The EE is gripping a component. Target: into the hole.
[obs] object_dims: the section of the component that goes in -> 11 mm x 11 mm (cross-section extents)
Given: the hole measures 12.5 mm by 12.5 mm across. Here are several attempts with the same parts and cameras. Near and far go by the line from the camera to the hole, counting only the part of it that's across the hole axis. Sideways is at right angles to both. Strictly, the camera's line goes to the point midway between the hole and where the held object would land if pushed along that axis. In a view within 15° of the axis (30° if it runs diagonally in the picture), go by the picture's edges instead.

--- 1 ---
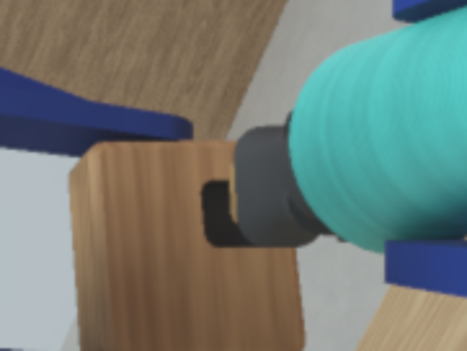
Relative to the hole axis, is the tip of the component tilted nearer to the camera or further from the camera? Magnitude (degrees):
further, 2.3°
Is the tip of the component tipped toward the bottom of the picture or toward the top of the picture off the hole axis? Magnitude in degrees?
up, 3.6°

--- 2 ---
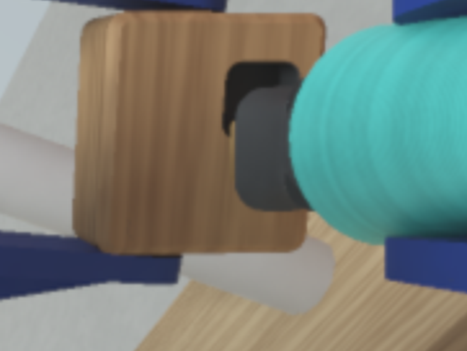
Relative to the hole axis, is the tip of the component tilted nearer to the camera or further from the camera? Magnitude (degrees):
further, 3.1°
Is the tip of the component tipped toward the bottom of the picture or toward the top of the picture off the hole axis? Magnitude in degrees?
down, 7.5°

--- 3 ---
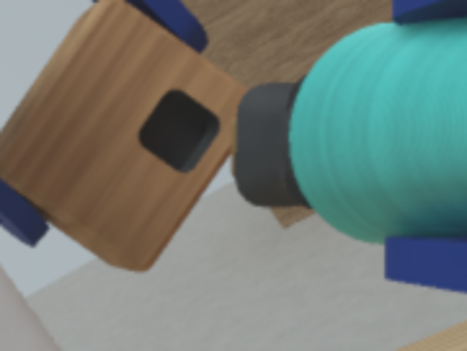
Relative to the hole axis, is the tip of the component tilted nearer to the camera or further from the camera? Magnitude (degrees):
further, 0.3°
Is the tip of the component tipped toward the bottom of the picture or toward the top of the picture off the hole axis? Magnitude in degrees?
up, 0.9°

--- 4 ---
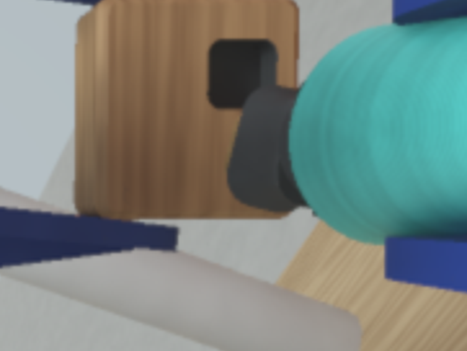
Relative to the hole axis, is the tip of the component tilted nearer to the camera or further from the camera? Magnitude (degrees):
0.0°
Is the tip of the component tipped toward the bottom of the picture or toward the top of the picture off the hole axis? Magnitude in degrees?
0.0°

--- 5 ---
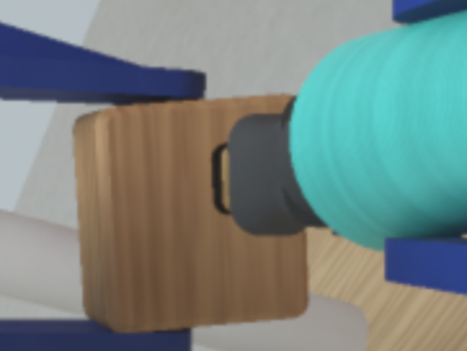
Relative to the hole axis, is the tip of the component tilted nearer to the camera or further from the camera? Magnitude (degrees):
nearer, 1.1°
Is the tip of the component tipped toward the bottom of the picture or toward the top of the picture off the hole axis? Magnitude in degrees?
down, 7.4°

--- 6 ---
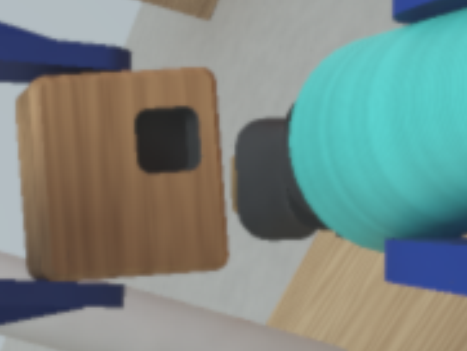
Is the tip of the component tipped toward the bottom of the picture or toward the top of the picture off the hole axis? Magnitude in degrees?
down, 3.1°

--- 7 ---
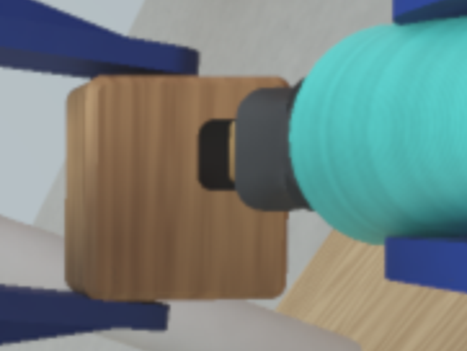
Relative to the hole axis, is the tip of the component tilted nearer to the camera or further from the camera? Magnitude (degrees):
0.0°
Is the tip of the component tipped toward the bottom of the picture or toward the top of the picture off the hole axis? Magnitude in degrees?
0.0°

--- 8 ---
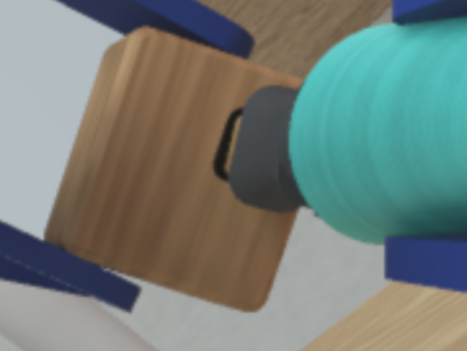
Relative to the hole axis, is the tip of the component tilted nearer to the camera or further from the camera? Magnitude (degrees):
0.0°
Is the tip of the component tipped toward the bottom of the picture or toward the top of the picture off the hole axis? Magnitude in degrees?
0.0°
